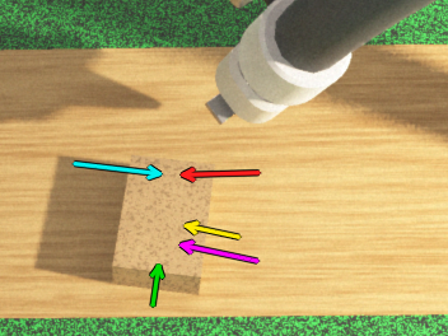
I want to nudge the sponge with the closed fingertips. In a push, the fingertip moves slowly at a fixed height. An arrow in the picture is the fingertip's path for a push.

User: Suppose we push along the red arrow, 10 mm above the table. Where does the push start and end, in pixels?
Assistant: From (258, 172) to (183, 174)

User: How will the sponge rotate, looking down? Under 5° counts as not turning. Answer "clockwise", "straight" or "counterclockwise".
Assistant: counterclockwise
